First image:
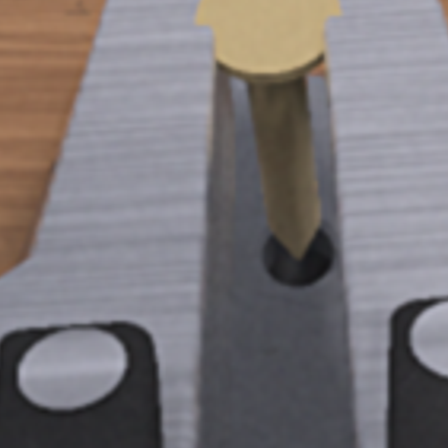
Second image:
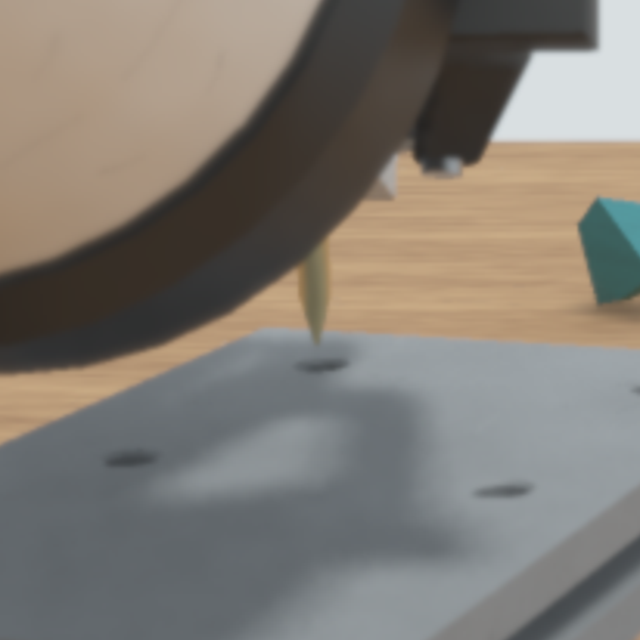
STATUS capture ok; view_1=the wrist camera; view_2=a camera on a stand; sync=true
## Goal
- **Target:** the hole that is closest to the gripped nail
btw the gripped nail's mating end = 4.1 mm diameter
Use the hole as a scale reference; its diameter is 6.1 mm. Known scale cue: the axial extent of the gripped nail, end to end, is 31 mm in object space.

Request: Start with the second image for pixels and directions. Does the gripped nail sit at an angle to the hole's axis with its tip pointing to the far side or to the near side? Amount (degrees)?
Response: 1 deg to the near side
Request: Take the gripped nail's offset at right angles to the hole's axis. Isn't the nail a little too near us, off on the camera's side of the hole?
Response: Yes
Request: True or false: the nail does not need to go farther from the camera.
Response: False
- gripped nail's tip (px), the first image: [298, 256]
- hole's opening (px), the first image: [298, 251]
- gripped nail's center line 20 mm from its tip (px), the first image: [280, 114]
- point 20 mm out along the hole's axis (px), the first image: [280, 120]
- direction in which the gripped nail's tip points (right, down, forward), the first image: [0.04, 0.57, 0.82]
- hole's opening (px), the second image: [321, 365]
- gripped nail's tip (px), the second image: [317, 343]
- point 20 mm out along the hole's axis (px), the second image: [312, 206]
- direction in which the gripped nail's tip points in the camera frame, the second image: [0.03, 0.99, 0.13]
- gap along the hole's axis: 3 mm
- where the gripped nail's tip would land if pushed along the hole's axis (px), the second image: [318, 369]
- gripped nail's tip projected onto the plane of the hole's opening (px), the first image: [300, 274]
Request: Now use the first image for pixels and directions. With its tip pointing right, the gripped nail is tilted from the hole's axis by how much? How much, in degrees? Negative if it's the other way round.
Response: 0
